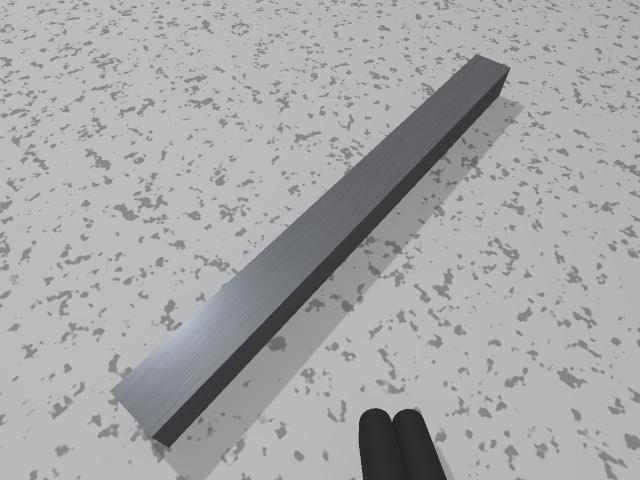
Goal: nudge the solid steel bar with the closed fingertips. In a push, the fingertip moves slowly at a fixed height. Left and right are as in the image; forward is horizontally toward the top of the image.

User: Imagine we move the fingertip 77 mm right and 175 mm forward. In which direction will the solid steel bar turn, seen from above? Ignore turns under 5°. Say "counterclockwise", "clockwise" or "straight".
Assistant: straight

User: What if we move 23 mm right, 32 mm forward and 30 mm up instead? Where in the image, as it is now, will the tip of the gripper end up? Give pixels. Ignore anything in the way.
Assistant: [480, 283]
